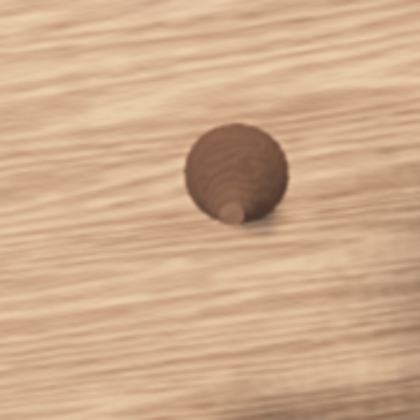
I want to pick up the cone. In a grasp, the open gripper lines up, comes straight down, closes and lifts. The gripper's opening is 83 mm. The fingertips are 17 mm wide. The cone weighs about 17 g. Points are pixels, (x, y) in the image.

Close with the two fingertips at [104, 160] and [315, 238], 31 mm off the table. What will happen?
It's held firmly, and lifts cleanly.
